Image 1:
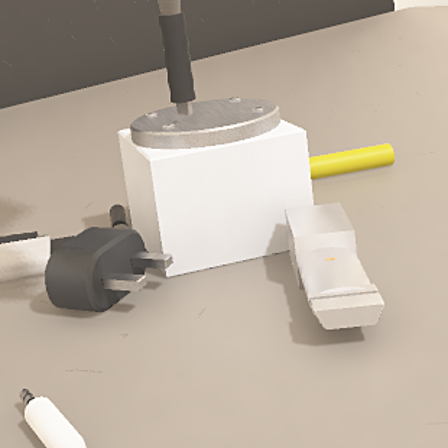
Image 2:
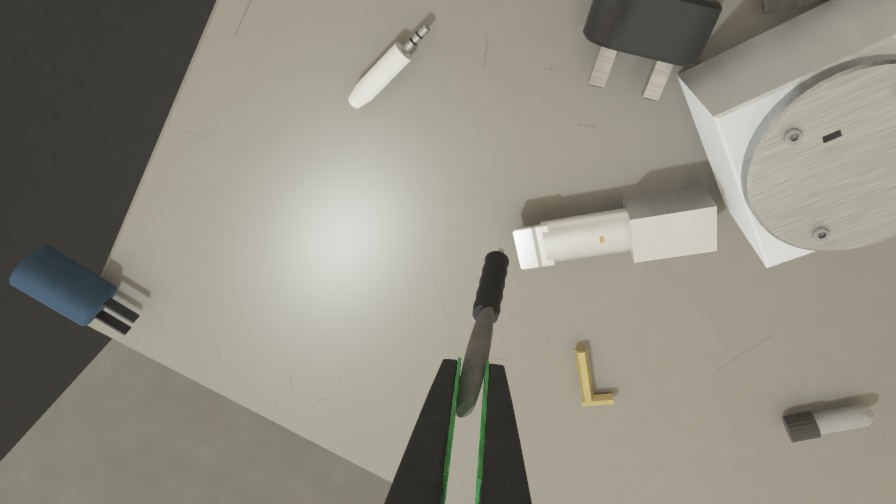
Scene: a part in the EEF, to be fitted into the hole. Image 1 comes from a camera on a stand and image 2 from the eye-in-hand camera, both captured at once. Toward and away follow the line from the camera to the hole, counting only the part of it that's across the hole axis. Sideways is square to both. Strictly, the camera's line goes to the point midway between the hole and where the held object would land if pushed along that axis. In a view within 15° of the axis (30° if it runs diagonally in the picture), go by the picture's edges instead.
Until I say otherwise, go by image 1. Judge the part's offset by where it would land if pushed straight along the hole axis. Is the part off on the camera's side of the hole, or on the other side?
the camera's side

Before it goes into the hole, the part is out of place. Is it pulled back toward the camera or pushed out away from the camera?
Pulled back

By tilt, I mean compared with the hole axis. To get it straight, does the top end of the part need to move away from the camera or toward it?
Away

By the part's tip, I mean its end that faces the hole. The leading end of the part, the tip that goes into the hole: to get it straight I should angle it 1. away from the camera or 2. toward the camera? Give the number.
2

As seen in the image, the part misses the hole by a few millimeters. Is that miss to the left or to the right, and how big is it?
To the right, 4 mm

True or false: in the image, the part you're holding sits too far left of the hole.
False
